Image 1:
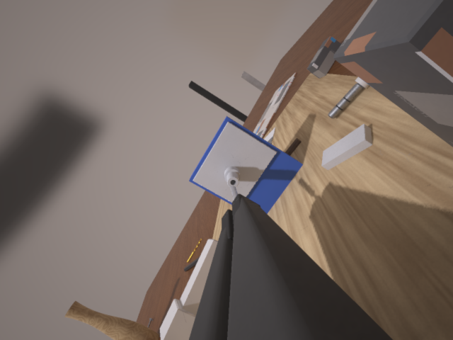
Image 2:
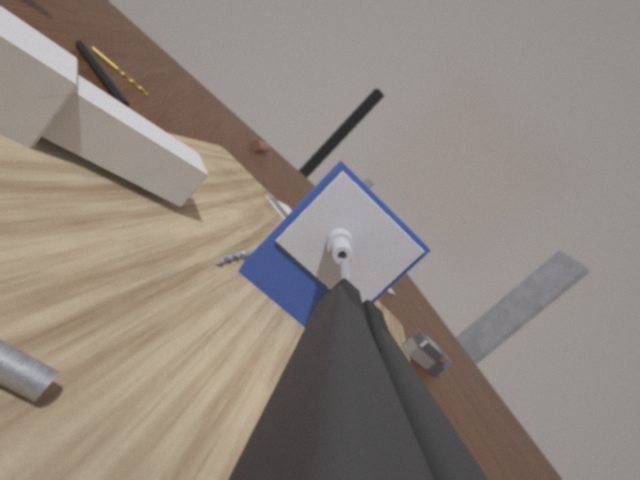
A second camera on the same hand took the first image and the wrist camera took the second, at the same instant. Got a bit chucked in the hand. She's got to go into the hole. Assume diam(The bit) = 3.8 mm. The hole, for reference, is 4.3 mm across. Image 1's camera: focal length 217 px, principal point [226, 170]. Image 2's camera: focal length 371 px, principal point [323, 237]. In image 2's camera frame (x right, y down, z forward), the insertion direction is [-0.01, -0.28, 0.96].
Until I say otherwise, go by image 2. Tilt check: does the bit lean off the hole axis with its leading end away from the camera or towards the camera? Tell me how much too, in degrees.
4° towards
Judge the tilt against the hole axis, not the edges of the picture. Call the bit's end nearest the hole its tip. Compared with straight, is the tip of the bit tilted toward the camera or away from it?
The tip is tilted 4° toward the camera.
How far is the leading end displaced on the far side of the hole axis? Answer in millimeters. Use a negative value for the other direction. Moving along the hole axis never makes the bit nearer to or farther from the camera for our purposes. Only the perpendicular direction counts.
-0.5
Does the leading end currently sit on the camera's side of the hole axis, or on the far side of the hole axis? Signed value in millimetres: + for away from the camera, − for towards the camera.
-0.5
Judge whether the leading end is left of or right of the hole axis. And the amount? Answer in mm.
0.1 mm right
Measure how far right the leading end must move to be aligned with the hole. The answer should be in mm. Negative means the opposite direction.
-0.1
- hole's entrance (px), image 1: [233, 182]
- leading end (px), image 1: [233, 188]
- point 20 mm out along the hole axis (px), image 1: [234, 192]
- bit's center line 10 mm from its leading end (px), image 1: [234, 193]
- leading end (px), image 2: [344, 263]
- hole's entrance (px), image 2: [342, 255]
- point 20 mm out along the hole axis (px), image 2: [345, 271]
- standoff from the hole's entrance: 11.8 mm
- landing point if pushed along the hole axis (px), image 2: [342, 254]
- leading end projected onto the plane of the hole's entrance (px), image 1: [232, 182]
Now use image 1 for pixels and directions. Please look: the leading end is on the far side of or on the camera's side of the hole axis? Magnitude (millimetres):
0.0 mm
